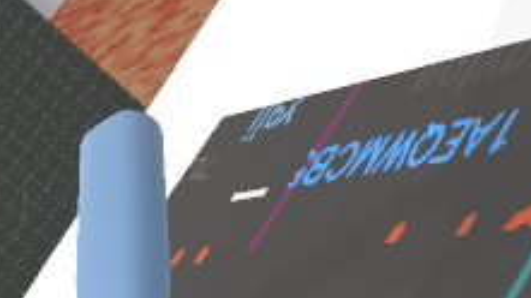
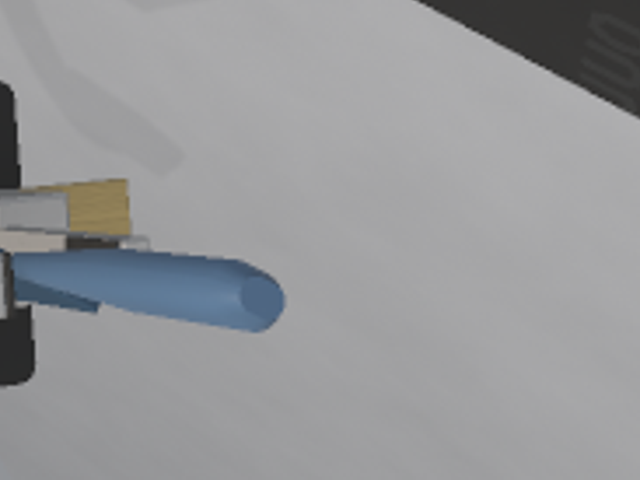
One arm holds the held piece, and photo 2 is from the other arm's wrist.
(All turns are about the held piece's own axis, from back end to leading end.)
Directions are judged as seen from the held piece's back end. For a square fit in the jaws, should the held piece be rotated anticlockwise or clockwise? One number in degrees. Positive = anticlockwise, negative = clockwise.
-30
